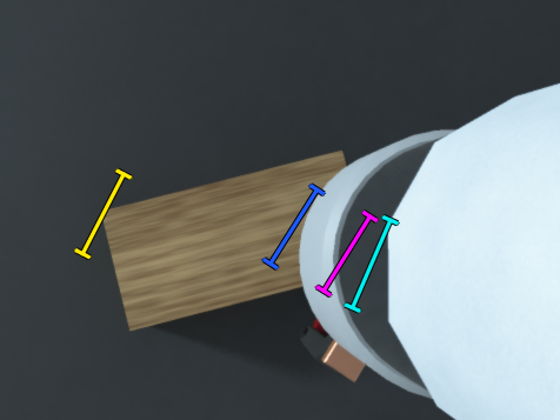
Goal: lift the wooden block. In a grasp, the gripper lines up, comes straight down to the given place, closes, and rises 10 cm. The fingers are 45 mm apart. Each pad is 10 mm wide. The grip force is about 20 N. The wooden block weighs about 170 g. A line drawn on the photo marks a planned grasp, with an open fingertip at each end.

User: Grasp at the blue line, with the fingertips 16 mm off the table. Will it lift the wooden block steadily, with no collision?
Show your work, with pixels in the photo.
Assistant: Open fingertips: (270, 263) and (317, 189)
Way in: a finger hits the wooden block at (318, 180).
Answer: No.
